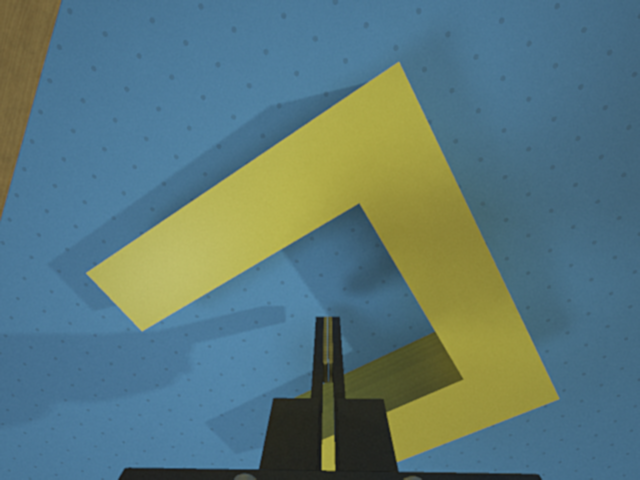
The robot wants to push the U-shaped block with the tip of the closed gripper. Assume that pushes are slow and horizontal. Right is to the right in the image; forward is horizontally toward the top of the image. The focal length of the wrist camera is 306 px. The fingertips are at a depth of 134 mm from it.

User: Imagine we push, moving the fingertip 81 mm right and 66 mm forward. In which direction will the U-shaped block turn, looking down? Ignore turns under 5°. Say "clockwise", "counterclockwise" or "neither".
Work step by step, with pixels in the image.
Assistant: The push goes from (327, 325) to (554, 172).
In the image, it goes mostly right.
The center of mass is at (361, 303). Projected to the push's height, it's at (361, 308).
The push's line passes through the center of mass.
Pushing right, through the center of mass, slides it with almost no turn.
Answer: neither

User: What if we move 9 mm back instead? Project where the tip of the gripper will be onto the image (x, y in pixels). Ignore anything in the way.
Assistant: (327, 342)
